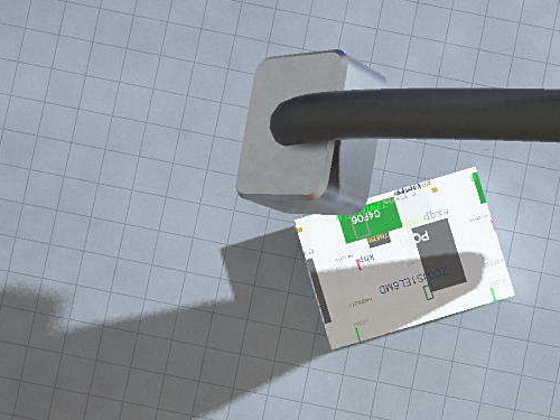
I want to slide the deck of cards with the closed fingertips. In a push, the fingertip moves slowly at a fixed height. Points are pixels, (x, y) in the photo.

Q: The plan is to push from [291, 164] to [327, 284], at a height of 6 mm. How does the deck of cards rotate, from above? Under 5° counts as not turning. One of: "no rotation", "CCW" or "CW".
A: CCW
